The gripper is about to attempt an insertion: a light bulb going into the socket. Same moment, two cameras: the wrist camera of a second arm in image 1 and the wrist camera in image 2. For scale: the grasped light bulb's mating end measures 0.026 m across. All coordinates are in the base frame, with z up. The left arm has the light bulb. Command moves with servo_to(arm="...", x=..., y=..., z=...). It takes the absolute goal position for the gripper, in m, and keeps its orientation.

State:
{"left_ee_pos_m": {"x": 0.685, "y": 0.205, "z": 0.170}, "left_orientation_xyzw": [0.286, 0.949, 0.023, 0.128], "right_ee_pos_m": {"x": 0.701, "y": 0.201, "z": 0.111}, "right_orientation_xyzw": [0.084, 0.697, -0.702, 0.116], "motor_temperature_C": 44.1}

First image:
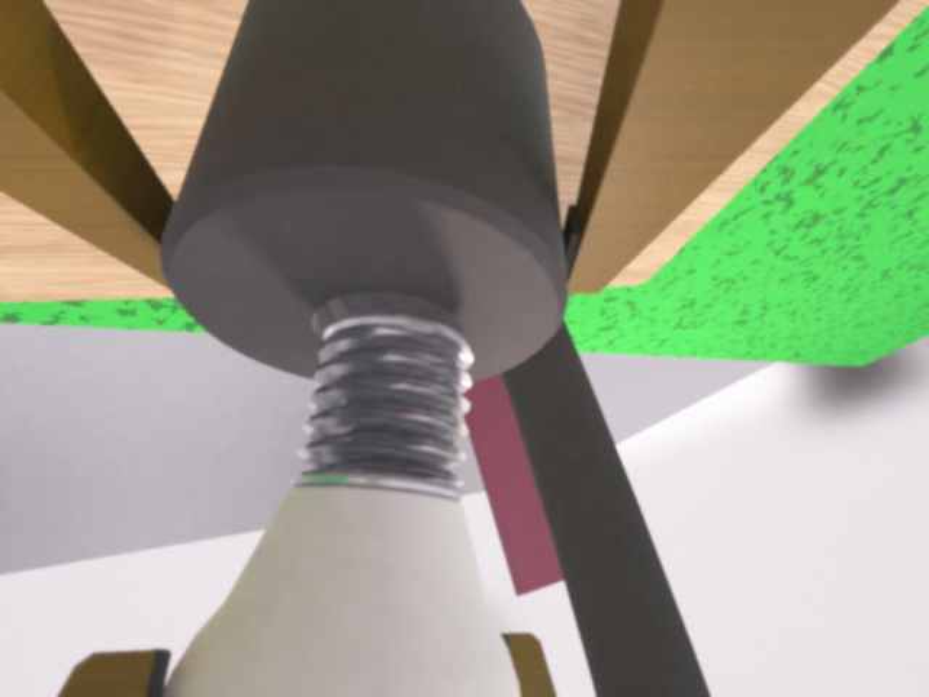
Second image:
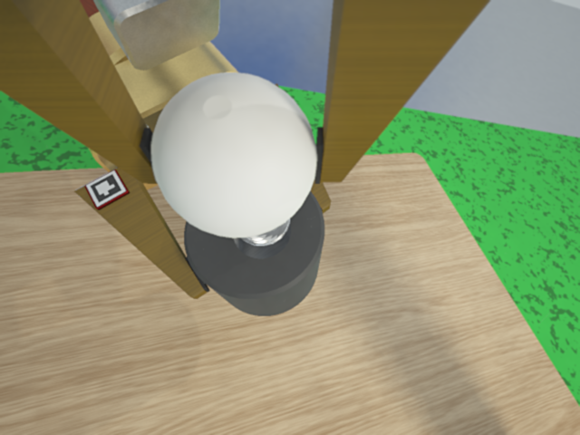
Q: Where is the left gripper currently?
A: {"x": 0.685, "y": 0.205, "z": 0.170}
